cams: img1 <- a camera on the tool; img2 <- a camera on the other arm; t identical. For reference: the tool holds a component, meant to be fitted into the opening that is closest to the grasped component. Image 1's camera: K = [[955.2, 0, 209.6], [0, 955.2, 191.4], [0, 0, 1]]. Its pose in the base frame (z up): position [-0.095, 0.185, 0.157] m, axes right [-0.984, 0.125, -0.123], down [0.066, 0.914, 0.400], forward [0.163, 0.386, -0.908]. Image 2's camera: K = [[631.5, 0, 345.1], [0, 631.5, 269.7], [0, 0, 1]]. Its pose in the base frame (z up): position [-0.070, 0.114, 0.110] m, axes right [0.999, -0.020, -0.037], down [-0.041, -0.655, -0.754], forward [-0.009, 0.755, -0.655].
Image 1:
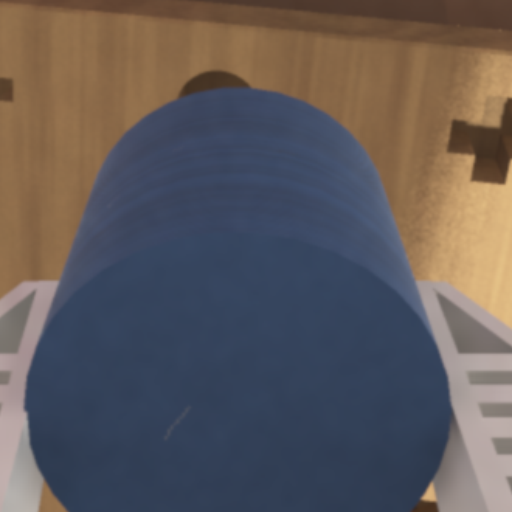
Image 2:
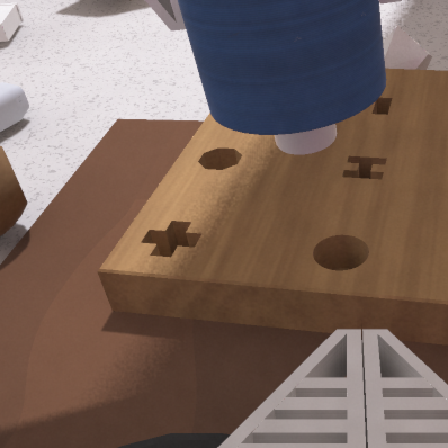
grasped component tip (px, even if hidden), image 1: [237, 194]
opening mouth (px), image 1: [217, 111]
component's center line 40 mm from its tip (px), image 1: [236, 371]
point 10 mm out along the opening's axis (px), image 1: [210, 133]
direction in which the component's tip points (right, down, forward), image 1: [0.03, -0.40, 0.91]
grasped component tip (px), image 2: [306, 139]
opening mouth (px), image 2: [340, 252]
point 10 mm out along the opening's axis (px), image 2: [339, 218]
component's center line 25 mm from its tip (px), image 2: [284, 20]
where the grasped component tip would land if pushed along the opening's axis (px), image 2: [316, 249]
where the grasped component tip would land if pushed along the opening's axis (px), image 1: [256, 117]

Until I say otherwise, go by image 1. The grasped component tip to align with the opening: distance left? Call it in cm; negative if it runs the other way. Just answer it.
0.61

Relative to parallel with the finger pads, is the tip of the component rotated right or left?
right

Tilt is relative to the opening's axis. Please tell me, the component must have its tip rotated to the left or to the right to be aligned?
To the right.

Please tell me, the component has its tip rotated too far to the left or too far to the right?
Too far to the left.
